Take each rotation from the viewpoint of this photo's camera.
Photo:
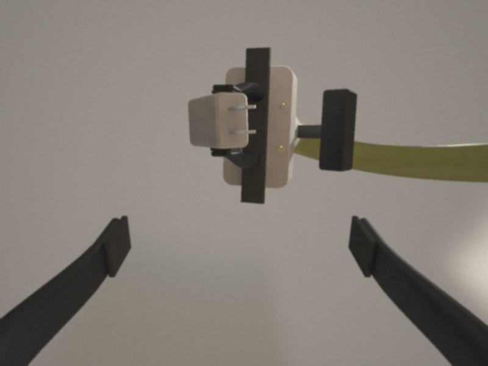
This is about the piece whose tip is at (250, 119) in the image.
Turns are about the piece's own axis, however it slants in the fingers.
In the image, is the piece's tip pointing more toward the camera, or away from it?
Toward
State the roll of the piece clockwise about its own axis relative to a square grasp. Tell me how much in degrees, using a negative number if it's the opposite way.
-4
